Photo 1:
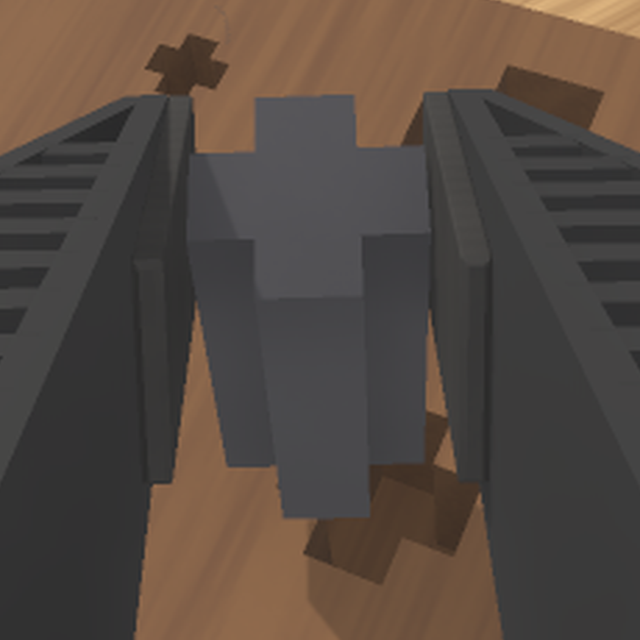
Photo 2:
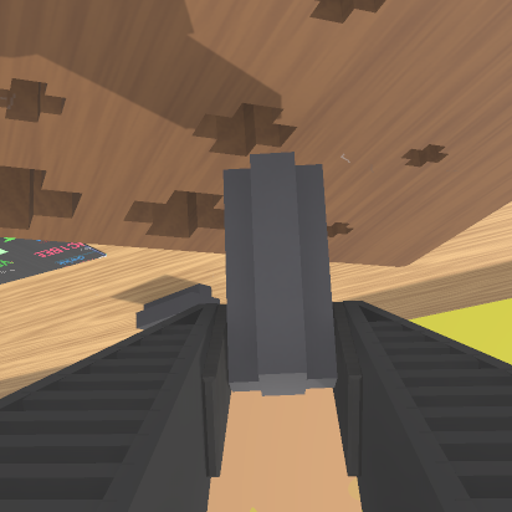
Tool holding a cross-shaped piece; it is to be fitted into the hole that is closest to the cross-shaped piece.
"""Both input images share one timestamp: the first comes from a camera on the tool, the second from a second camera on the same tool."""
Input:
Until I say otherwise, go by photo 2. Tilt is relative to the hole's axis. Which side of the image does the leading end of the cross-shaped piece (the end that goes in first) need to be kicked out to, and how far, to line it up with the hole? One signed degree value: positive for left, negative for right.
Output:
2°
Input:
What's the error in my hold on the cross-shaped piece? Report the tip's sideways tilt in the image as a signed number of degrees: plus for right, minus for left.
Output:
2°
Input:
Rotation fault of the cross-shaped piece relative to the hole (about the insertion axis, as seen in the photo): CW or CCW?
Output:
CCW
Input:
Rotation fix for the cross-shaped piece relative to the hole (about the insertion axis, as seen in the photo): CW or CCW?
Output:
CW
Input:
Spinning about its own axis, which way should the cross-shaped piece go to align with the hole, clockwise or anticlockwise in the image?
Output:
It should go clockwise.
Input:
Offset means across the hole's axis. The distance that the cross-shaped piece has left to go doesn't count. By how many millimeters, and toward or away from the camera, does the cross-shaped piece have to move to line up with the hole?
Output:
1.9 mm toward the camera.
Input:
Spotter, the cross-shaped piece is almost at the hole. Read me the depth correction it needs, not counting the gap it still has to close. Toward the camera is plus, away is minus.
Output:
+1.9 mm
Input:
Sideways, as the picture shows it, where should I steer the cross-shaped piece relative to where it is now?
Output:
Further left
